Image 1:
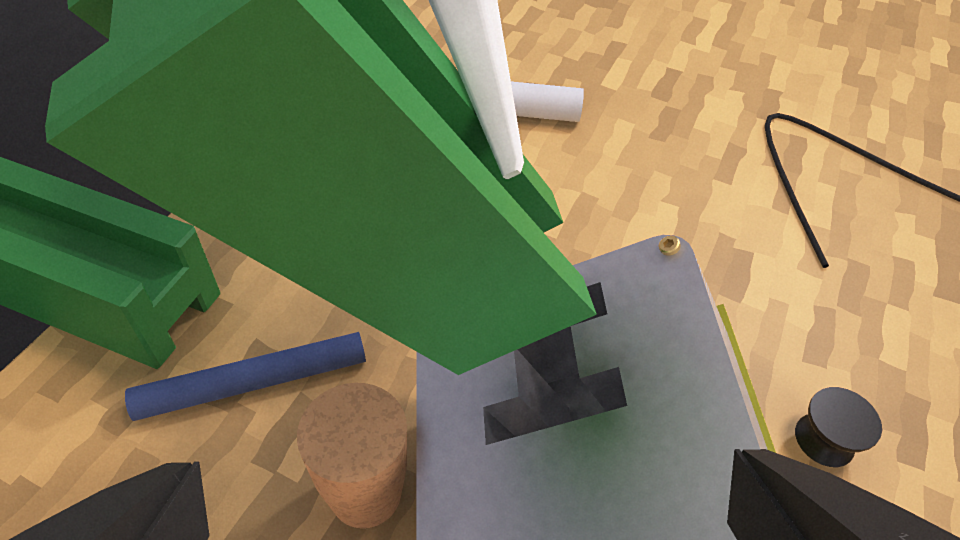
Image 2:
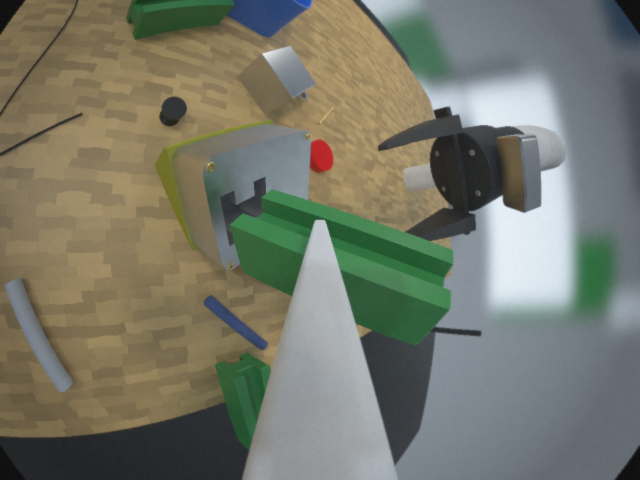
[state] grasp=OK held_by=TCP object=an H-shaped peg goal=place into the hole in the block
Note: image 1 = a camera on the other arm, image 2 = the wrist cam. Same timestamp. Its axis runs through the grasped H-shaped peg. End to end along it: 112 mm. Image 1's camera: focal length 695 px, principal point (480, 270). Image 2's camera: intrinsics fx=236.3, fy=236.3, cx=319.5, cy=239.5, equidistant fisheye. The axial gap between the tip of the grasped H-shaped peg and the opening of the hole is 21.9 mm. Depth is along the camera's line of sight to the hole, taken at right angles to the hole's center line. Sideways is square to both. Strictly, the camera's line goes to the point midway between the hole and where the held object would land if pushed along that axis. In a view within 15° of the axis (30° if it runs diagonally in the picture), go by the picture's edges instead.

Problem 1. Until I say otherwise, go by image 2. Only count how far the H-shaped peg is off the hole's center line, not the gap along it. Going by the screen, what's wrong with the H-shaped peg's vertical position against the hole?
It's low

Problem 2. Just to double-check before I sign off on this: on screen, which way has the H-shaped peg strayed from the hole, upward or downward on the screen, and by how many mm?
Downward, 8.6 mm

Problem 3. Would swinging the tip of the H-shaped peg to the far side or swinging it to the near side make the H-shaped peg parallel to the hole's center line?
far side

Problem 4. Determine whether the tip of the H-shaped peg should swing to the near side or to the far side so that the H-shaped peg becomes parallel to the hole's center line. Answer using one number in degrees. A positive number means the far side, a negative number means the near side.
8

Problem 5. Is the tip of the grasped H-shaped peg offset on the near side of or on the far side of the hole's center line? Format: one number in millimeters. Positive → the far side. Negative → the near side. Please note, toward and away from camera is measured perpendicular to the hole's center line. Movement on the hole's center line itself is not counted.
-8.7

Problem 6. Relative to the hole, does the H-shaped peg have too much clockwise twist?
No.

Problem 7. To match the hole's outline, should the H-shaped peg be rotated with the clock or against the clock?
with
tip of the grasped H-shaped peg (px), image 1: (508, 282)
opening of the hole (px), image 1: (545, 360)
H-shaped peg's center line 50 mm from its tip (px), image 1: (404, 190)
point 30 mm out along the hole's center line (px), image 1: (497, 305)
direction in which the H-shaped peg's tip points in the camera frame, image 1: [0.46, 0.40, 0.79]
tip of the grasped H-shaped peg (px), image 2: (254, 230)
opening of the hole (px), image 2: (246, 211)
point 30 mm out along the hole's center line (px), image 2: (277, 226)
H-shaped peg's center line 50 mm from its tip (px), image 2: (329, 259)
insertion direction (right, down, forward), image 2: [-0.82, -0.39, 0.42]
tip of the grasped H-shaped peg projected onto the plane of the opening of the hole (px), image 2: (233, 218)
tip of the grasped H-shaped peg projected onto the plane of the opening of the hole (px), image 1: (541, 323)
